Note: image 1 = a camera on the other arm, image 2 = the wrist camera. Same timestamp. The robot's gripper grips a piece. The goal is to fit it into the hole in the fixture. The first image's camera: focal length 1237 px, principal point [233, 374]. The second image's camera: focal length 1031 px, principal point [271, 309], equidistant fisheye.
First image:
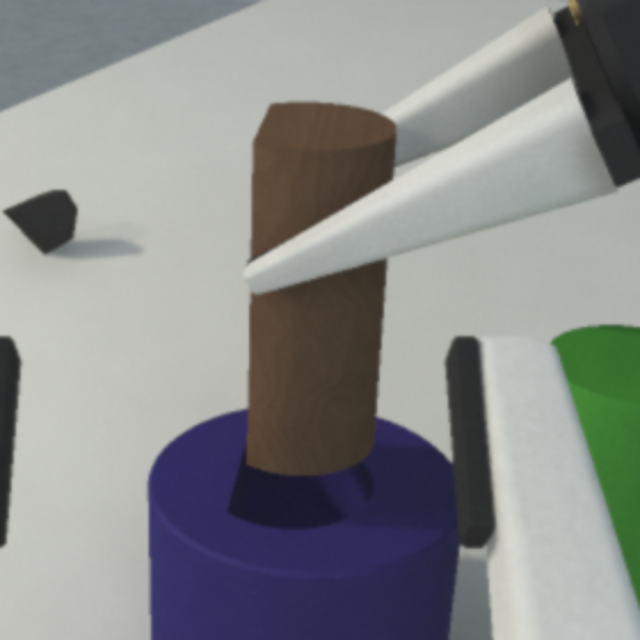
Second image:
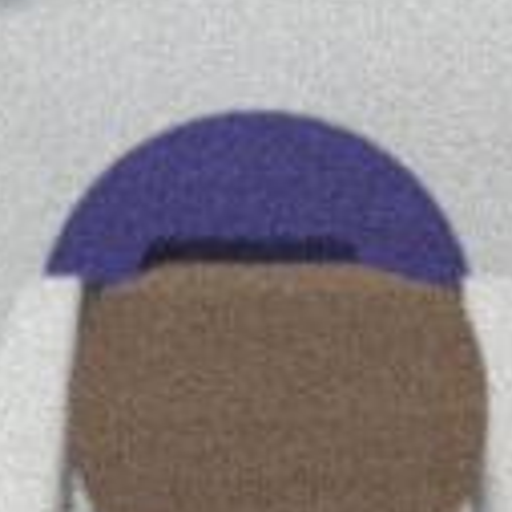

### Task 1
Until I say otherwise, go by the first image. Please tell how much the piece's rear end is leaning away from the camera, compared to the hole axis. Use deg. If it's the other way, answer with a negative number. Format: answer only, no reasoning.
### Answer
0
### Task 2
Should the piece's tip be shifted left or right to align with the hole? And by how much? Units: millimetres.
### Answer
left, 1.8 mm
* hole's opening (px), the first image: [288, 480]
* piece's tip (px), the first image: [298, 435]
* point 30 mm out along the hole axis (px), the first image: [293, 372]
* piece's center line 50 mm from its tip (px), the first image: [305, 241]
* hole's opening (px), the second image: [249, 313]
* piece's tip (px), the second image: [259, 330]
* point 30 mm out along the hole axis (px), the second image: [250, 331]
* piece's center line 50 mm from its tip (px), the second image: [269, 372]
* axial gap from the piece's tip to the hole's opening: 12.1 mm
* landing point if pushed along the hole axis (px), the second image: [258, 323]
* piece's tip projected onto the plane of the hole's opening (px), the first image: [296, 477]
